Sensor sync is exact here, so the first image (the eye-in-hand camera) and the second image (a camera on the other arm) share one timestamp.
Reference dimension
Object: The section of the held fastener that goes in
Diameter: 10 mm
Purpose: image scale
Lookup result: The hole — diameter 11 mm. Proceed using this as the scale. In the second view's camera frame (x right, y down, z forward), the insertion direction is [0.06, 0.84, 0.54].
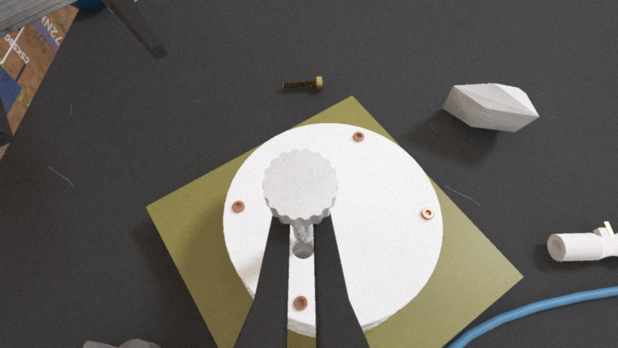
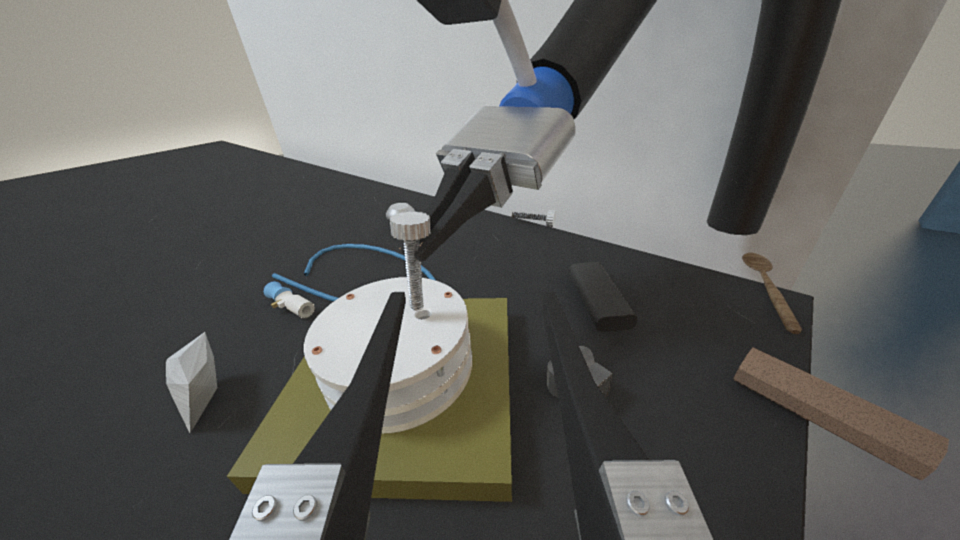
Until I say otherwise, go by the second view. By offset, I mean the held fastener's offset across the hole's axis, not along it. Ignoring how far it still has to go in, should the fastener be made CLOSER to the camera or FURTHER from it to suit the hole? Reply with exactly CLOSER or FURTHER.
FURTHER

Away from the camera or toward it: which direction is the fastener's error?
Toward the camera.

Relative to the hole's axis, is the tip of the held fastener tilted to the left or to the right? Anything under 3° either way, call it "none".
left

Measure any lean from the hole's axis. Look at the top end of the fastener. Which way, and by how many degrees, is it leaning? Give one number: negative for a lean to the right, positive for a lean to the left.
-6°

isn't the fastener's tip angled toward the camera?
yes
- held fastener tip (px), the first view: (303, 233)
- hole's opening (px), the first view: (303, 247)
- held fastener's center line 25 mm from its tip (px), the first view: (302, 218)
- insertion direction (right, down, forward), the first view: [-0.02, 0.49, 0.87]
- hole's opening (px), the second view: (423, 313)
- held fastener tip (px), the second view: (416, 307)
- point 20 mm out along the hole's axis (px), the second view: (418, 291)
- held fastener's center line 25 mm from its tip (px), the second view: (414, 276)
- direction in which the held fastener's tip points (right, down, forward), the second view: [-0.02, 0.88, 0.47]
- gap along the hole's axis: 8.5 mm
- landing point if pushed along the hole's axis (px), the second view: (418, 316)
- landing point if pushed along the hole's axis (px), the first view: (303, 239)
